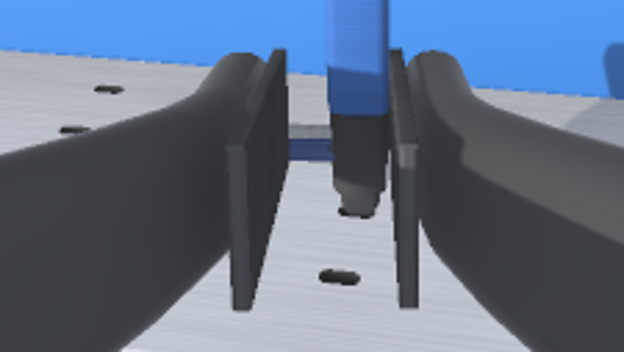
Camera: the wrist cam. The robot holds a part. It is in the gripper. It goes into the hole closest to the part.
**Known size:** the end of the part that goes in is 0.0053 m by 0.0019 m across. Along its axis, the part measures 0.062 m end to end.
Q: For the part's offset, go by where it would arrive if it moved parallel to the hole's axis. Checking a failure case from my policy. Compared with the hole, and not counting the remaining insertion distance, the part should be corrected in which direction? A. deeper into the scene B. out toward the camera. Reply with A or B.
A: B
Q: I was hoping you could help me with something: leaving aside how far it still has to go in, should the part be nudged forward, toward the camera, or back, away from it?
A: forward
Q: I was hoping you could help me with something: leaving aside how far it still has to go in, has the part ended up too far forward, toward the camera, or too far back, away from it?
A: back
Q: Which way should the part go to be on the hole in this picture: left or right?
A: left
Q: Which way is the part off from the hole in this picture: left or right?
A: right
